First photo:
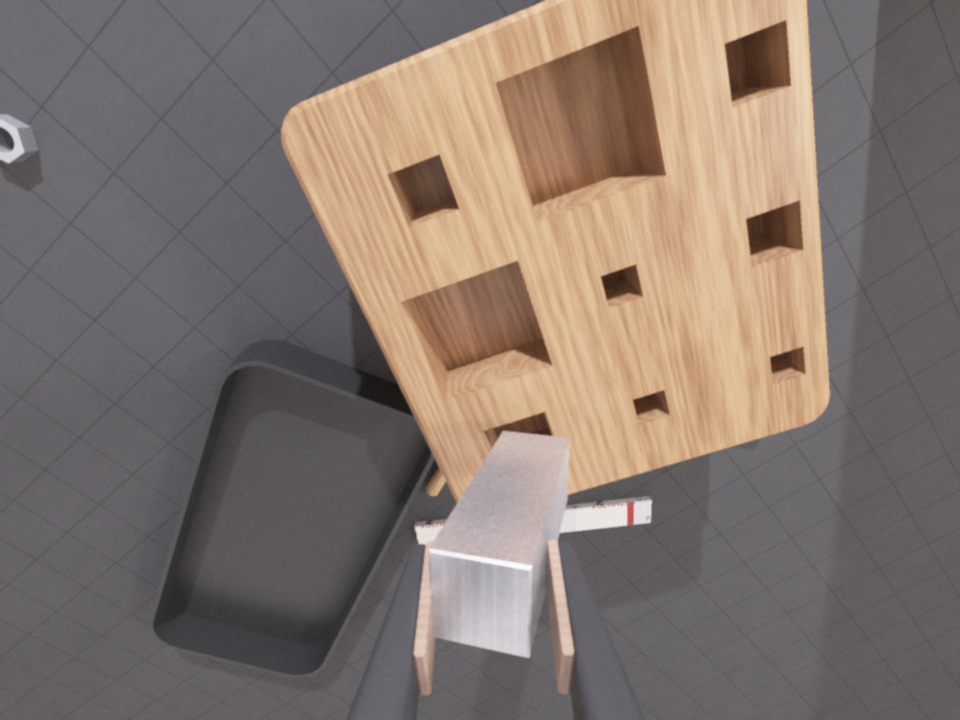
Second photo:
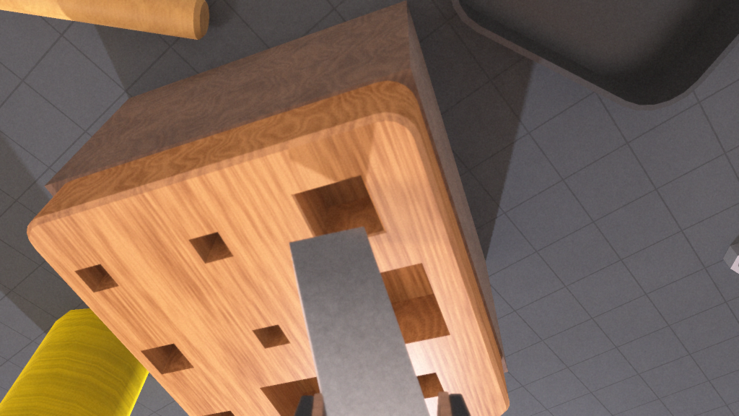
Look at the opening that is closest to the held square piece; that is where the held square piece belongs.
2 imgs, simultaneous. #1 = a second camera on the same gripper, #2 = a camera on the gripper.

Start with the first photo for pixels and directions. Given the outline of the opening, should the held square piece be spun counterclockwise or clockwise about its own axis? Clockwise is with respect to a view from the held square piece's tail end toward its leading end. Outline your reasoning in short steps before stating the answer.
Across its leading end, its midline runs from [504, 461] to [567, 468]
Matched to the opening, that would run from [505, 470] to [566, 459]
So it's rolled about 18° clockwise
Answer: Counterclockwise
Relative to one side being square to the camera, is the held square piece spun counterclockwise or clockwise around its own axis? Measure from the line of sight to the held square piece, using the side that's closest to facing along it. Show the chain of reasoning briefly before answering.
Across its leading end, its midline runs from [504, 461] to [567, 468]
Square to the camera, that would run from [506, 452] to [565, 477]
So it's rolled about 19° counterclockwise
Answer: Counterclockwise
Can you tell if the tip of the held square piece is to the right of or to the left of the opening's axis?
Right
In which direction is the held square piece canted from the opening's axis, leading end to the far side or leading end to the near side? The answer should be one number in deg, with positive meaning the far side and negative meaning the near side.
15
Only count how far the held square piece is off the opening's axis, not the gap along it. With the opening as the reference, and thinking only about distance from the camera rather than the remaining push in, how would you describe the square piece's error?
Closer to the camera than the target
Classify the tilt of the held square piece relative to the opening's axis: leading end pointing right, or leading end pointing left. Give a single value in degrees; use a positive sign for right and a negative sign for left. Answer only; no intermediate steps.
15
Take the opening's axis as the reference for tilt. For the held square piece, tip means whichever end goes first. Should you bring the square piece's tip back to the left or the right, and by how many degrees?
The left, 15°
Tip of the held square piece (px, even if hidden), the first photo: [535, 464]
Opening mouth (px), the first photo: [523, 447]
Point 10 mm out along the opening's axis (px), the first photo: [526, 465]
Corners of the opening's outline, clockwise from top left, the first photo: [483, 432], [544, 413], [561, 461], [503, 479]
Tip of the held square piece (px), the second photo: [328, 256]
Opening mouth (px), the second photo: [339, 213]
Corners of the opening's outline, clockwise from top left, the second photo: [293, 195], [360, 176], [384, 231], [321, 247]
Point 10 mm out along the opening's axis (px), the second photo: [337, 234]
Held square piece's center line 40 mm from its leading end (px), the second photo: [364, 383]
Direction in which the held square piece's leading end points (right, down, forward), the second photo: [-0.27, -0.72, 0.64]
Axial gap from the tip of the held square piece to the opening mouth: 15.3 mm
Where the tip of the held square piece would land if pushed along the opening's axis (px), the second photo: [333, 224]
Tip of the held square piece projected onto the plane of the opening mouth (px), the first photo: [529, 437]
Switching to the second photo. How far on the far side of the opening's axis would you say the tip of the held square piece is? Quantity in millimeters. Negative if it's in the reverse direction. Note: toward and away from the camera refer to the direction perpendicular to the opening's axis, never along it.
4.4
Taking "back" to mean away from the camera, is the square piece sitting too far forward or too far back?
too far back
